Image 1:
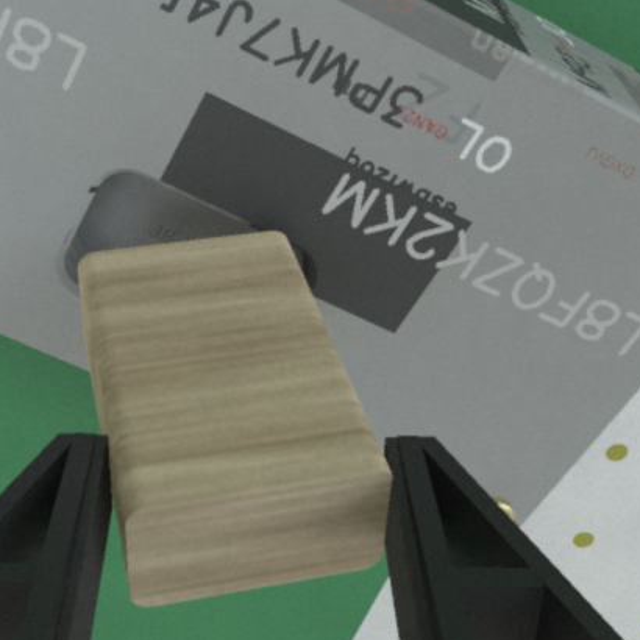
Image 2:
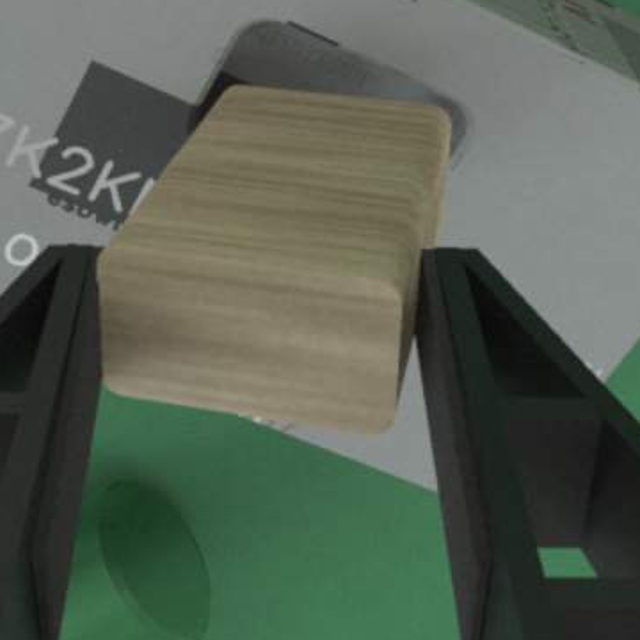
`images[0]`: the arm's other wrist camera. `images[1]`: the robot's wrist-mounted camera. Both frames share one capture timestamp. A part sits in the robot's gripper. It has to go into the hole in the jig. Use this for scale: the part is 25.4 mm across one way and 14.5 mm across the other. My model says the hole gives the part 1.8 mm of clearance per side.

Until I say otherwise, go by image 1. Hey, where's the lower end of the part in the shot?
x=185, y=289
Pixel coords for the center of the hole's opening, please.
x=186, y=271
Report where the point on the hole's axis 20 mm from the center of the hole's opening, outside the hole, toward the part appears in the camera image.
x=173, y=360
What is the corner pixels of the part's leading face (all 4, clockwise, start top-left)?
x=76, y=254, x=288, y=229, x=284, y=322, x=84, y=348
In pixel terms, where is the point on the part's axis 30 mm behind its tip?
x=239, y=468
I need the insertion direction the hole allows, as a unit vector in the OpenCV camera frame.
[0.03, -0.51, 0.86]
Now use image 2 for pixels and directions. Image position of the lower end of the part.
x=332, y=156
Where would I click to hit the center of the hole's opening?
x=331, y=128
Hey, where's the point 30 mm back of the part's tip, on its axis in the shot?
x=270, y=285
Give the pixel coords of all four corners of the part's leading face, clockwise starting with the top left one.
x=221, y=83, x=452, y=106, x=443, y=229, x=220, y=201
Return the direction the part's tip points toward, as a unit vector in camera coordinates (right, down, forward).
[0.24, -0.33, 0.91]
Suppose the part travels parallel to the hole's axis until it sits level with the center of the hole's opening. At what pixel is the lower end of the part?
x=329, y=132
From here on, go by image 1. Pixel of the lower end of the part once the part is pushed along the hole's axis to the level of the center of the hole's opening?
x=188, y=268
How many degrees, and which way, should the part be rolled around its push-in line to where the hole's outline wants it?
27° clockwise.
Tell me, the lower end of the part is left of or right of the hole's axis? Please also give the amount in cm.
right, 0.02 cm
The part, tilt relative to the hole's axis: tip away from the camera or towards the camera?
towards
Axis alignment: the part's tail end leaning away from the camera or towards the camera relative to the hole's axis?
away
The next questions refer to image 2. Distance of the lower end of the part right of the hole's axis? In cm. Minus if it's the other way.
-0.03
